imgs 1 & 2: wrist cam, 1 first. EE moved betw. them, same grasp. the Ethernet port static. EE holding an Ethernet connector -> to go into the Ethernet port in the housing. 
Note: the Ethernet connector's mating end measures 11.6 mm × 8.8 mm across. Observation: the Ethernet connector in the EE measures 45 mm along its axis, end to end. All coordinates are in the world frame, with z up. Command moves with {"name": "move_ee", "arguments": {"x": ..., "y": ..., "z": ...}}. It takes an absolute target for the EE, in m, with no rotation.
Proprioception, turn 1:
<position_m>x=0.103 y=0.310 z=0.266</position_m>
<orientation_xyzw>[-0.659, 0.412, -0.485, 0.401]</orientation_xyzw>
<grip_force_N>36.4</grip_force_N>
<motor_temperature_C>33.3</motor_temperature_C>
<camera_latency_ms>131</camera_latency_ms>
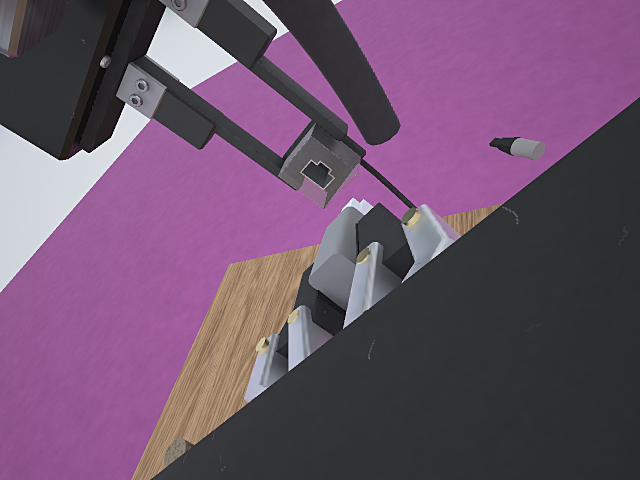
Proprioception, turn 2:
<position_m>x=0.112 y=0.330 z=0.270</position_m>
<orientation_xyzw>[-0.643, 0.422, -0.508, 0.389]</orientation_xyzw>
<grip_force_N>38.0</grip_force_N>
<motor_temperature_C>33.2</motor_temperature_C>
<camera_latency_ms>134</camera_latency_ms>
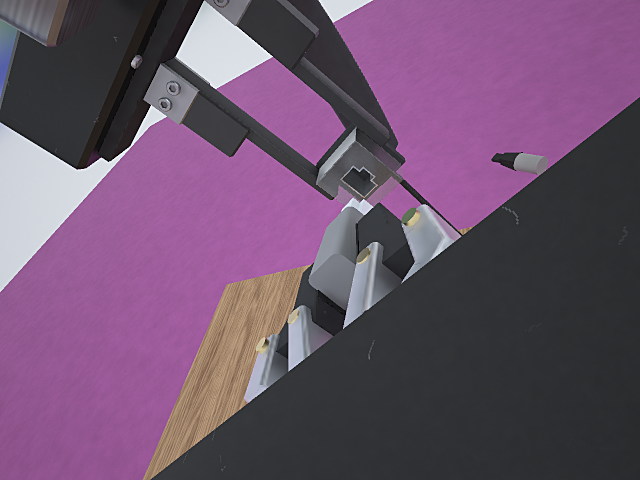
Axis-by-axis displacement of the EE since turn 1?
x=0.009 y=0.020 z=0.004
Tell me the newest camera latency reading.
134 ms
